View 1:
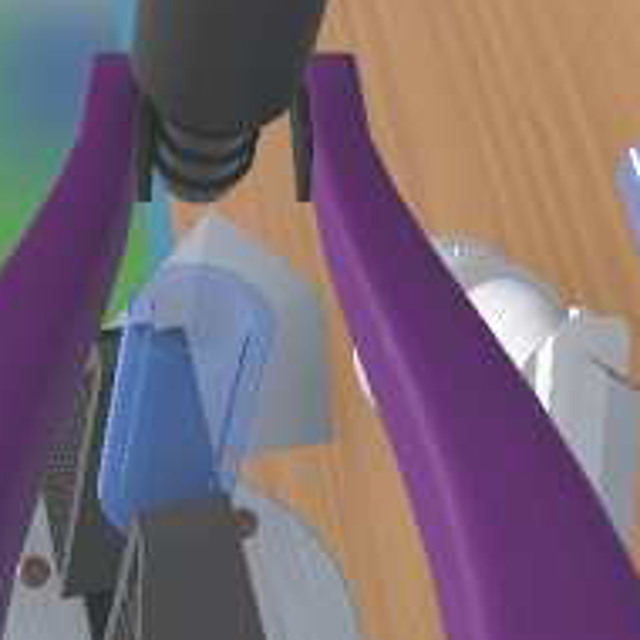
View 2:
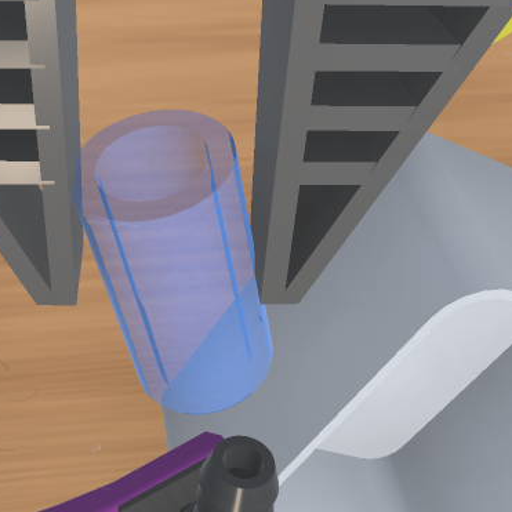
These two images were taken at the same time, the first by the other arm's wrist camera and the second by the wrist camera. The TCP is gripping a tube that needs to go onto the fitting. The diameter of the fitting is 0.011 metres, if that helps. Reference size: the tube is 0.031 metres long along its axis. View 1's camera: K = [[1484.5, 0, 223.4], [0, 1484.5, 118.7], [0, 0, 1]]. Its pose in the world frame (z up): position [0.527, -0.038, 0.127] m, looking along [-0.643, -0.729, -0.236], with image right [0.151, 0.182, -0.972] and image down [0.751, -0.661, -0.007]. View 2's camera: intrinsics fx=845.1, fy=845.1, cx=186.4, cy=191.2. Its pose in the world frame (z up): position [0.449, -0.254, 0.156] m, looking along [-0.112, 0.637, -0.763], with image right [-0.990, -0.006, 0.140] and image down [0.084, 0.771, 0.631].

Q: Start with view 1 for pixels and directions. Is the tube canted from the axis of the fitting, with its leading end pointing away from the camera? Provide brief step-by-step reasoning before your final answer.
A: Leading end at [202, 312]
30 mm back along its center line: [166, 485]
If it were straight, that would be at [176, 424]
The difference has a component of 66.7 px toward the camera
At about 7.49 px/mm, that's 66.7 / 7.49 = 8.9 mm
Its back end leans asin(8.9 / 30) = 17° that way, so its leading end points away from the camera
Answer: yes
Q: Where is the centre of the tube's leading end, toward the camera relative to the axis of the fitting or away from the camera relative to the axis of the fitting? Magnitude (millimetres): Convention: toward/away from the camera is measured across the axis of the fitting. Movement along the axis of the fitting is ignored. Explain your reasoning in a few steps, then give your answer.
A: View 1: leading end at [202, 312], fitting at [197, 168]
View 2: leading end at [204, 356], fitting at [243, 461]
Let g be the gap along the axis, d the offset away from view 1's camera, and s the offset to the right in view 1
s ≈ 3.9 mm
In view 1 it looks 15.6 mm out along the axis: 0.56 g - 0.83 d + 0.02 s = 15.6
In view 2 it looks 10.8 mm out along the axis: 0.63 g + 0.49 d + 0.61 s = 10.8
Solving: g = 18.3 mm, d = -6.4 mm
Answer: toward, 6.4 mm
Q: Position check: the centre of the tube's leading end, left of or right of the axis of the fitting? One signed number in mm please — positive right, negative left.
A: 3.9
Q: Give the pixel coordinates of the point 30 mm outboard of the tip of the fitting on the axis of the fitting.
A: [169, 306]
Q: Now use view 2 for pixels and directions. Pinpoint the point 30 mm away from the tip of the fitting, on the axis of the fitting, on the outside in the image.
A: [278, 293]
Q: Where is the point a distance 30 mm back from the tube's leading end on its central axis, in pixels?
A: [153, 171]
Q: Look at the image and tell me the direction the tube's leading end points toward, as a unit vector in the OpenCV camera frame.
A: [0.18, 0.74, 0.65]
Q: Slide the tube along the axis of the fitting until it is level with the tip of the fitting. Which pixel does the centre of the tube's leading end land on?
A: [189, 453]
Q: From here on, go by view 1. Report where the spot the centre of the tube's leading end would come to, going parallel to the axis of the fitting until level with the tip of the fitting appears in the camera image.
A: [223, 225]
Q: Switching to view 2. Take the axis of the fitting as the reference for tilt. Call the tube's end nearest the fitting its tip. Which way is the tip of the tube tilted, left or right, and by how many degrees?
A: Right, 14 degrees
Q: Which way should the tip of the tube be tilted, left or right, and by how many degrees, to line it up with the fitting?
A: Left, 14 degrees
